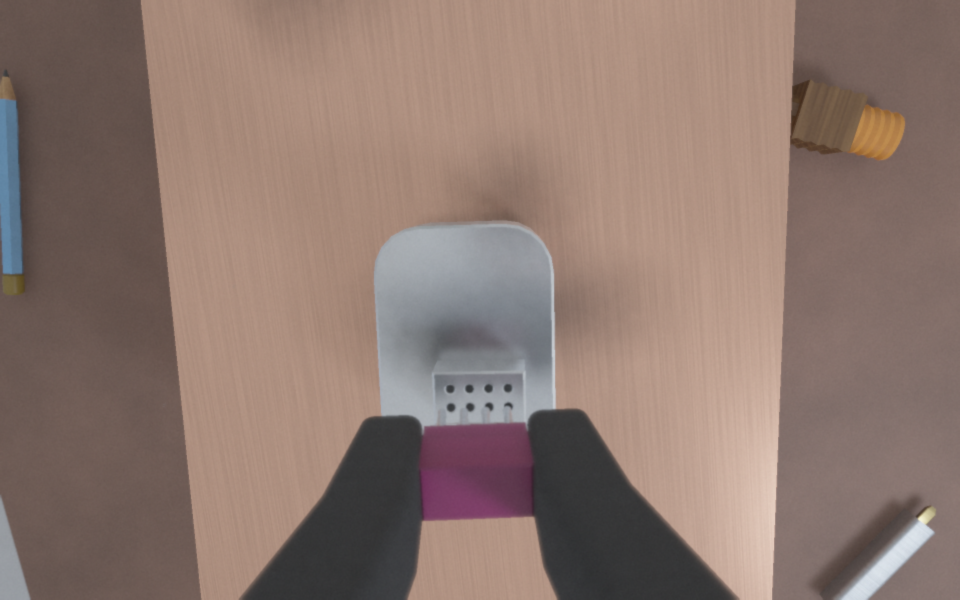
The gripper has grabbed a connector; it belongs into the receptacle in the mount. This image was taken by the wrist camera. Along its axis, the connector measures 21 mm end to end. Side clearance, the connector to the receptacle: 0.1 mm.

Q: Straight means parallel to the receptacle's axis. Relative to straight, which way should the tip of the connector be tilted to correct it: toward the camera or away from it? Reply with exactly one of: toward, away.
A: away

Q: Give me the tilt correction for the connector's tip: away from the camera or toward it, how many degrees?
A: Away from the camera, 6.4°

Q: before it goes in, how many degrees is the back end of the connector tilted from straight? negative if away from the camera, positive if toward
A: -6.4°

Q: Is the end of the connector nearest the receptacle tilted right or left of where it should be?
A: left
